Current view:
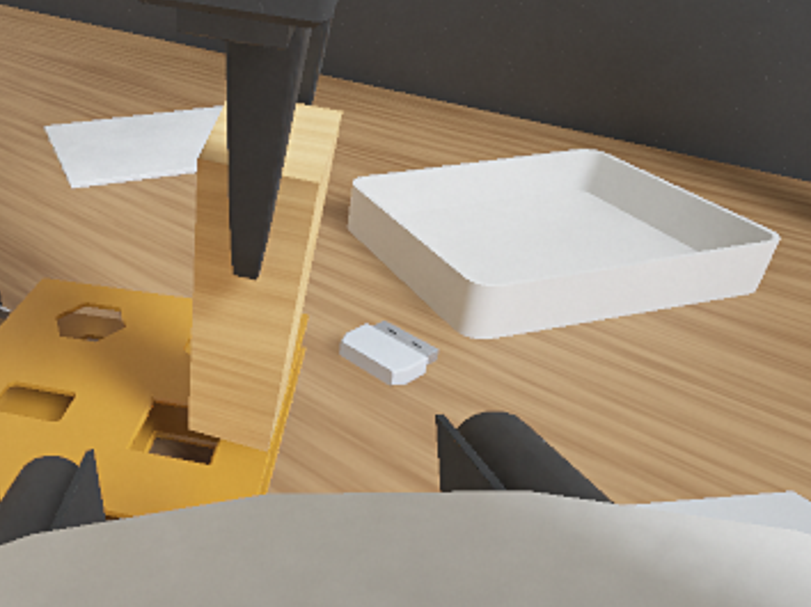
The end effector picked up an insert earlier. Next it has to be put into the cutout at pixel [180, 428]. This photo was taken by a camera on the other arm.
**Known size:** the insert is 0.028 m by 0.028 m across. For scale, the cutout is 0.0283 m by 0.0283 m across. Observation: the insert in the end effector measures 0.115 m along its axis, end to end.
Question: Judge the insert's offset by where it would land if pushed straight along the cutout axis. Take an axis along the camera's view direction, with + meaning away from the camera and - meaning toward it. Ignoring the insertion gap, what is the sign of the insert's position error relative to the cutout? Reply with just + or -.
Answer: +
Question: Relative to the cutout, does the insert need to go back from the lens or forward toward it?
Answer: Forward toward the lens, 4.4 mm.
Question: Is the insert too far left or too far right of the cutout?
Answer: right
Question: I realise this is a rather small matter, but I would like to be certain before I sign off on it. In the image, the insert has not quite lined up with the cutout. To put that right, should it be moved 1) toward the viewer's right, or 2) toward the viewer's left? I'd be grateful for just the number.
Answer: 2
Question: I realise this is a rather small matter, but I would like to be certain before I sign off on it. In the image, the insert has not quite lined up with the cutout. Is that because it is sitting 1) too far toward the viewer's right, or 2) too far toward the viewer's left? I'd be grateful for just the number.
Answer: 1
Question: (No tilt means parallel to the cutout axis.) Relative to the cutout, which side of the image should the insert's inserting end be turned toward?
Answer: Right
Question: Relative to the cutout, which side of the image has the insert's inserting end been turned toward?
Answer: Left
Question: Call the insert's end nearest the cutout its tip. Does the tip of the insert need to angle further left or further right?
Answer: Further right
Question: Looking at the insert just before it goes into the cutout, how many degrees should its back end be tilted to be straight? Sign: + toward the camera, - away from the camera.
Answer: -17°
